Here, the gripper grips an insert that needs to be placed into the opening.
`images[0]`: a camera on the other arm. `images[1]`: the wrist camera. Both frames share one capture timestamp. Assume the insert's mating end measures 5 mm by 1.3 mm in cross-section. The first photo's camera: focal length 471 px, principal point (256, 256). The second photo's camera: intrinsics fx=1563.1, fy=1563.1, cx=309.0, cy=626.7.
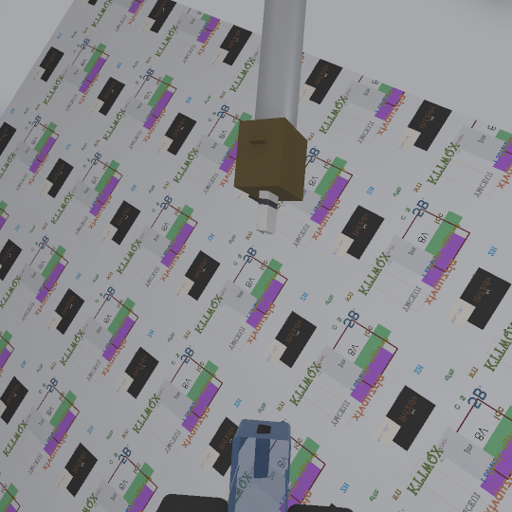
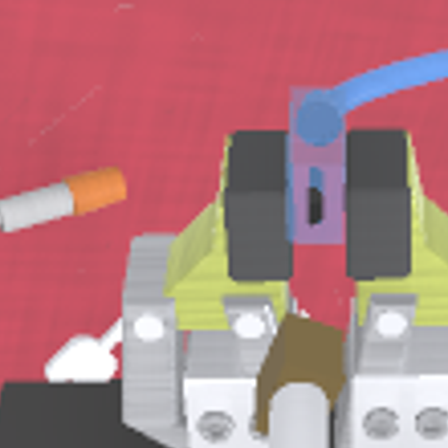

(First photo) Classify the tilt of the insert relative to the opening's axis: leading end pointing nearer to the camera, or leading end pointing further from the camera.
Further
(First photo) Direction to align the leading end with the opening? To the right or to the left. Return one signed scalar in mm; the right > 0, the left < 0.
1.5
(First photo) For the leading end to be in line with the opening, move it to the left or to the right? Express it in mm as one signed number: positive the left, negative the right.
-1.5
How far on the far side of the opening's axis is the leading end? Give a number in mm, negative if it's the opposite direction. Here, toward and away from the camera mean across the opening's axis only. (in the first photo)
0.2
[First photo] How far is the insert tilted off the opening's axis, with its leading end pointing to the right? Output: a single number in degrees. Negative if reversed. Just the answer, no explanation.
-1
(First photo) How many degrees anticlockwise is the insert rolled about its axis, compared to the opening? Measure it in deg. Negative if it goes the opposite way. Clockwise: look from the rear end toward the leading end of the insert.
-21
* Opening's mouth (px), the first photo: (264, 429)
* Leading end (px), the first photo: (266, 232)
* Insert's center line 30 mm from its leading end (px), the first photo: (282, 43)
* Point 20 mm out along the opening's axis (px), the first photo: (272, 291)
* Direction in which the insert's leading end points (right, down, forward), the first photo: [-0.08, 0.99, -0.07]
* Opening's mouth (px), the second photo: (315, 206)
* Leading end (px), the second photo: (299, 324)
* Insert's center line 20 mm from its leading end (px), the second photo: (298, 430)
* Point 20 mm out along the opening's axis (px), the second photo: (313, 286)
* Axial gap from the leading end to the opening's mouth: 28.9 mm
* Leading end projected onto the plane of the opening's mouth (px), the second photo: (304, 205)
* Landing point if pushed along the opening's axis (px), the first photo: (253, 428)
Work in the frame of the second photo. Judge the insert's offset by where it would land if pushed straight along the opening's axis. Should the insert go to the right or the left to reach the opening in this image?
The right
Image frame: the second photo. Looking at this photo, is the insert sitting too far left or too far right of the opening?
It's sitting too far left.
